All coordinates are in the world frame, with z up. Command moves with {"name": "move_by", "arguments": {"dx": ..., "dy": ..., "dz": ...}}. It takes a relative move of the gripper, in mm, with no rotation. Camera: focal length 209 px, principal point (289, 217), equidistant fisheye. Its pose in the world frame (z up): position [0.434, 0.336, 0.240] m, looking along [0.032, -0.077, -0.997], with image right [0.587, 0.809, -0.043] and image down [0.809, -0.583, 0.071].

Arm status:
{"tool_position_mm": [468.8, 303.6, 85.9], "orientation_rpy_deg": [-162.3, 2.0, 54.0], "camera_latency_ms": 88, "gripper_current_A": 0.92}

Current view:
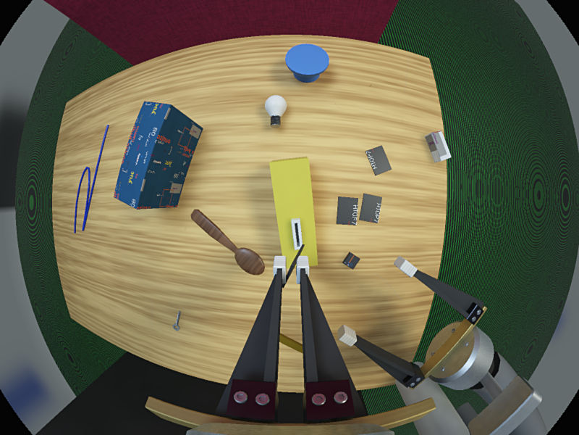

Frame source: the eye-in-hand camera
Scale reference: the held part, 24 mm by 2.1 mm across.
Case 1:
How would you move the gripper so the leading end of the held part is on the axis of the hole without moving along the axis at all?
{"name": "move_by", "arguments": {"dx": -6.1, "dy": 3.4, "dz": 1.8}}

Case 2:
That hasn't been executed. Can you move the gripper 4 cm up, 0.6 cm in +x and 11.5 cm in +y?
{"name": "move_by", "arguments": {"dx": 6.0, "dy": 115.0, "dz": 40.0}}
